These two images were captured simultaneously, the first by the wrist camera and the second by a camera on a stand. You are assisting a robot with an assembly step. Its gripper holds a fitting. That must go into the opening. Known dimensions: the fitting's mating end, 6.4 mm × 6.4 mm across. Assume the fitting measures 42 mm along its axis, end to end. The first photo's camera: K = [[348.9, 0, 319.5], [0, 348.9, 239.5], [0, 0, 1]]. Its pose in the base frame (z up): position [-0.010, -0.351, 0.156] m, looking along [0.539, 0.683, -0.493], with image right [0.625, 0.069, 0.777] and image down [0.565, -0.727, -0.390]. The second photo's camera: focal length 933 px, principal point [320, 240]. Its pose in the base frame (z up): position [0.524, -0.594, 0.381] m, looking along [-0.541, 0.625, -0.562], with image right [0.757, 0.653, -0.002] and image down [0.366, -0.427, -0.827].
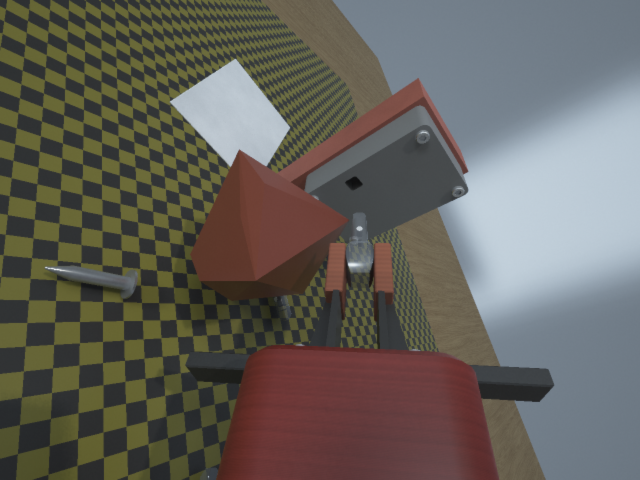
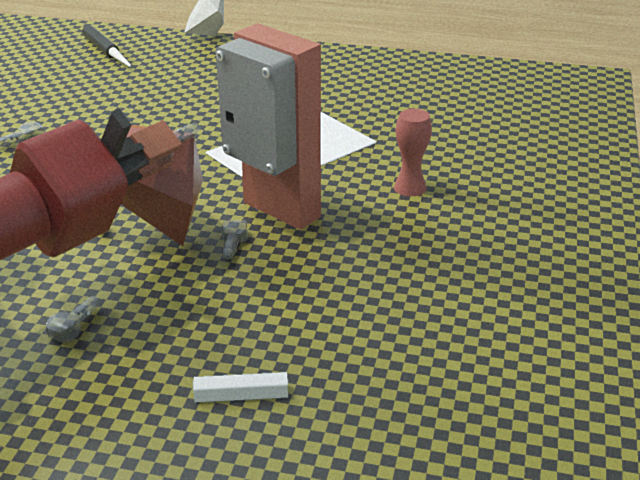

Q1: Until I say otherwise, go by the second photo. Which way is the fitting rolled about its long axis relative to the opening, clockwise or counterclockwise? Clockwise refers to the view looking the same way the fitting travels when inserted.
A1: clockwise

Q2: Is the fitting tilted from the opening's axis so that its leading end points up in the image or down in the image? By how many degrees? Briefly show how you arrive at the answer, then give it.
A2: Leading end at [199, 126]
10 mm back along its center line: [188, 132]
If it were straight, that would be at [188, 132]
The difference has a component of 0.0 px down in the image
At about 1.51 px/mm, that's 0.0 / 1.51 = 0.0 mm
Its tail end leans asin(0.0 / 10) = 0° that way
Final answer: 0°

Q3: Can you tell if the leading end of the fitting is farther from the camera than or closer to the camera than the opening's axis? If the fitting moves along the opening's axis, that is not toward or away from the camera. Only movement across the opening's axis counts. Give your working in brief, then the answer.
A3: The second photo: leading end at [199, 126], opening at [229, 117]
The first photo: leading end at [359, 214], opening at [353, 183]
Let g be the gap along the axis, d the offset away from the second photo's camera, and s the offset downward in the second photo
s ≈ -2.9 mm
In the second photo it looks 21.5 mm out along the axis: 0.79 g + 0.61 d = 21.5
In the first photo it looks 2.8 mm across the axis (right is positive): -0.93 d - 0.36 s = 2.8
Solving: g = 28.7 mm, d = -1.9 mm
Final answer: closer

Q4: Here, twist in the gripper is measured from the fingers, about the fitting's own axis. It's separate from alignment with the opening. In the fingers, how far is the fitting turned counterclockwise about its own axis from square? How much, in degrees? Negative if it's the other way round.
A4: -1
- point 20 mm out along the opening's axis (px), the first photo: [353, 206]
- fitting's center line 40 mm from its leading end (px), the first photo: [359, 277]
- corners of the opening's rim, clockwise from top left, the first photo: [344, 182], [355, 176], [362, 184], [352, 190]
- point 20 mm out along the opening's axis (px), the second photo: [208, 127]
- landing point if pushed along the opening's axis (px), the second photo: [229, 112]
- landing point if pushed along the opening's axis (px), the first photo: [358, 180]

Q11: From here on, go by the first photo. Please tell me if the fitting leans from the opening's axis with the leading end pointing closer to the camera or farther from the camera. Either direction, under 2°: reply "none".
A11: none

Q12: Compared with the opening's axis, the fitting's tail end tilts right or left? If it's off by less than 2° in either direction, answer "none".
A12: none
